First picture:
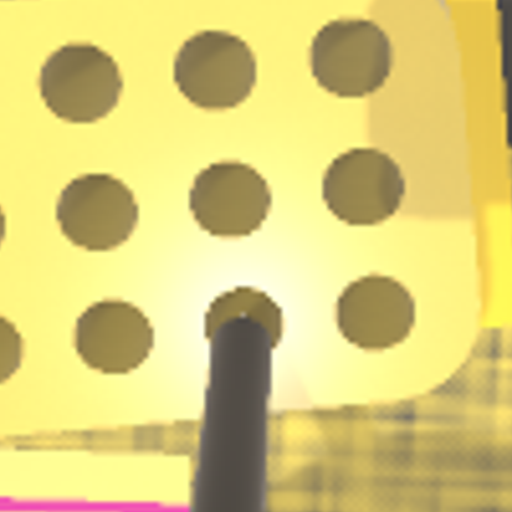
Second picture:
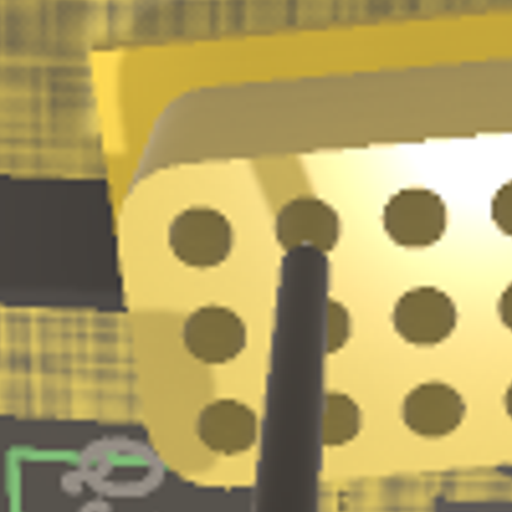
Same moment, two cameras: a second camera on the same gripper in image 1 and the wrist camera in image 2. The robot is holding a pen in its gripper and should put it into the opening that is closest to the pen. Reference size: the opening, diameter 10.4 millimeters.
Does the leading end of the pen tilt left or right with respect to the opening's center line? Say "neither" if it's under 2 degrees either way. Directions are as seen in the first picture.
neither

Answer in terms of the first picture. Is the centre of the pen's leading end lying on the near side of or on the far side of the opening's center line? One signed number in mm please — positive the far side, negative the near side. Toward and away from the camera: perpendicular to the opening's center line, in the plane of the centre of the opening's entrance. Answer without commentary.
-1.9
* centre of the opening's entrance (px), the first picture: (244, 325)
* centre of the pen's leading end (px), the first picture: (244, 317)
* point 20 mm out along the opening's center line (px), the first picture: (239, 385)
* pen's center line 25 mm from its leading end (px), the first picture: (237, 394)
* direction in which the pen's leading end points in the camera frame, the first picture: [0.00, -0.25, 0.97]
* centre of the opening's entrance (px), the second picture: (307, 228)
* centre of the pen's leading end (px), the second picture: (306, 244)
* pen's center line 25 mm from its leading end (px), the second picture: (301, 308)
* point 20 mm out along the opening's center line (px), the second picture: (303, 277)
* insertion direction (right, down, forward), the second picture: [0.00, -0.25, 0.97]
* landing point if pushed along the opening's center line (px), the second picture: (307, 239)
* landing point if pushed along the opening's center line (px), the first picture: (244, 311)
